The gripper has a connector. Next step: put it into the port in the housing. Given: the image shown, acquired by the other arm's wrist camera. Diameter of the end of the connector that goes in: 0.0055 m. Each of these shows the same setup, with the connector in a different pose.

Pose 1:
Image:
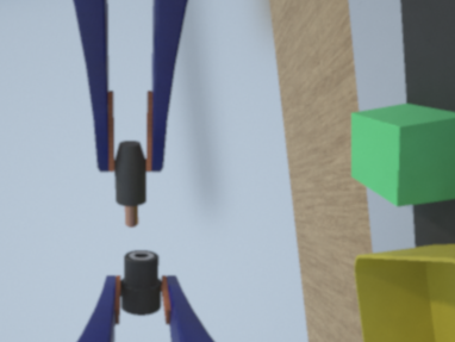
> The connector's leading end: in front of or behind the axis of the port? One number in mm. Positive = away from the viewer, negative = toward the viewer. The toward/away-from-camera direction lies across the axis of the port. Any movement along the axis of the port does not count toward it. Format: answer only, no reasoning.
-1.5
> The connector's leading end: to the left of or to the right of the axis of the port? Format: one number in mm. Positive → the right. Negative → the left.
-4.1
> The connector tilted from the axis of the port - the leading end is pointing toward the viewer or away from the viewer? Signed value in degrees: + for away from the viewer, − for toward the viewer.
9
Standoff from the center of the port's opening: 13.6 mm

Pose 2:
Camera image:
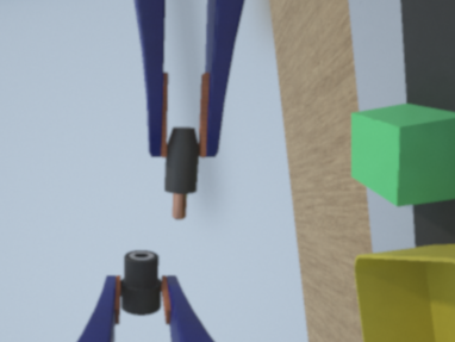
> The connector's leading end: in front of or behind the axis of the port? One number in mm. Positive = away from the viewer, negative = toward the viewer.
-9.7
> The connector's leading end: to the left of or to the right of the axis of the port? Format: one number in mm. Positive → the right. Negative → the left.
14.8
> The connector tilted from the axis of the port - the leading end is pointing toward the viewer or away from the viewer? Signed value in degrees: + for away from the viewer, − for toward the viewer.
0
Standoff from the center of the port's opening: 19.1 mm

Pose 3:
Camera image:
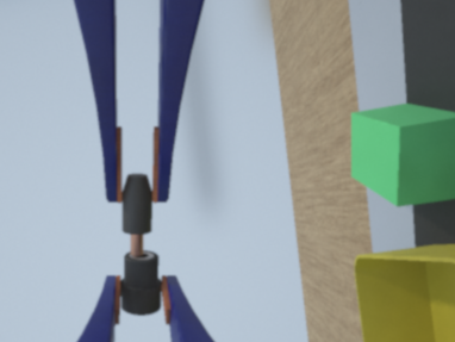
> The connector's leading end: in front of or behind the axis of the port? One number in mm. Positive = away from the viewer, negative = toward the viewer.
-0.3
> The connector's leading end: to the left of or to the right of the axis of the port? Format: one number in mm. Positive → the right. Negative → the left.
-1.9
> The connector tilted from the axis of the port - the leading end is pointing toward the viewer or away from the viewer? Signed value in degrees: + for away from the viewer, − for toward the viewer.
0
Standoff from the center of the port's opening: 0.2 mm

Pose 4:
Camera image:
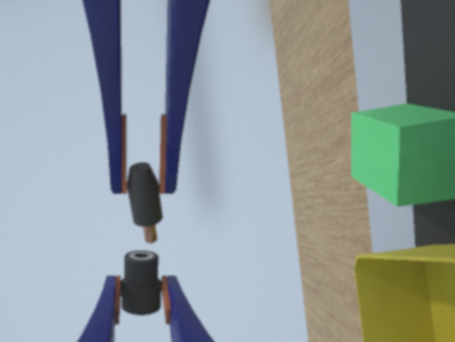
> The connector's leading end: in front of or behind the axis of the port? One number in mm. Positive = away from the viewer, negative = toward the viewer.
-0.3
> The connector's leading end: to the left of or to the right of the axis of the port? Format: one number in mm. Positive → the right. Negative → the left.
4.1
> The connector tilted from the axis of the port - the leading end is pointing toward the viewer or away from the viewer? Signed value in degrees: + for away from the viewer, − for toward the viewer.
16
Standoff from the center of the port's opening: 6.6 mm

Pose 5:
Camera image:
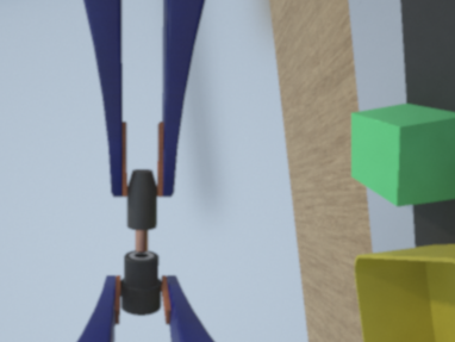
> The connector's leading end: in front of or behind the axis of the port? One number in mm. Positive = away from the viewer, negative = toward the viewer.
0.0
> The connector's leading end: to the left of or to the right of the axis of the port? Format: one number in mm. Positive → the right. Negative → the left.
0.1
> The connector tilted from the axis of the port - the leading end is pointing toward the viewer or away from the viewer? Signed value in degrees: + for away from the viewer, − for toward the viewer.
0
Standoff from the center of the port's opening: 1.9 mm

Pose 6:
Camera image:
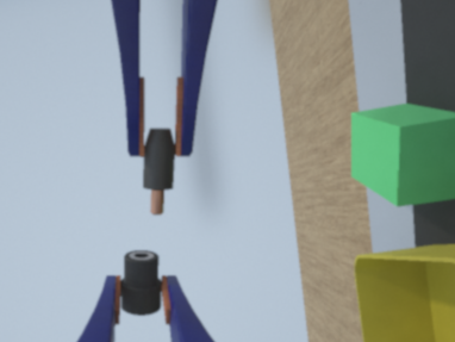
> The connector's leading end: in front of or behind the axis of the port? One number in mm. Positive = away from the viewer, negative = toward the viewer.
0.9
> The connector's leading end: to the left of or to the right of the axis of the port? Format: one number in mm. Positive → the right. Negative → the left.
6.2
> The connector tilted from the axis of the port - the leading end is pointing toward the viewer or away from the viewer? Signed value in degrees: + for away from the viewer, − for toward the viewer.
-2
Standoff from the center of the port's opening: 17.9 mm

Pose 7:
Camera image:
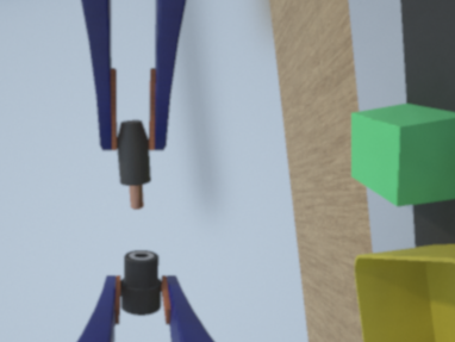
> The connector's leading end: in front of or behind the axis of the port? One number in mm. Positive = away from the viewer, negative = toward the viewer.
-1.5
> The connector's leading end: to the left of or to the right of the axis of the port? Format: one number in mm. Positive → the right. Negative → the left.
-1.8
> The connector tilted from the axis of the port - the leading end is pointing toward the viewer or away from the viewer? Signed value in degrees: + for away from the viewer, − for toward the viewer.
4
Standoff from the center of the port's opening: 20.9 mm

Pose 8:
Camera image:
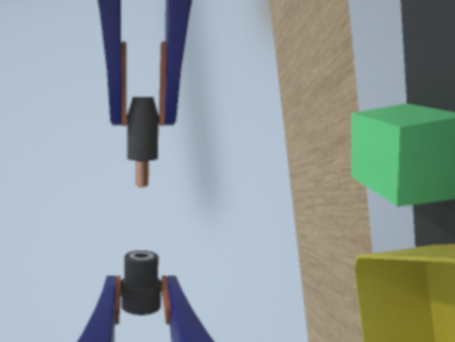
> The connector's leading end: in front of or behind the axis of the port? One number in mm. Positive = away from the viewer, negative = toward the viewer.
0.0
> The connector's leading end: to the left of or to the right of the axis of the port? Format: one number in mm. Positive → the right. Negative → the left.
0.0
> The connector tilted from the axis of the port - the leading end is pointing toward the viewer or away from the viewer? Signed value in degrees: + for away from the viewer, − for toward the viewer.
0
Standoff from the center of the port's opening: 29.4 mm
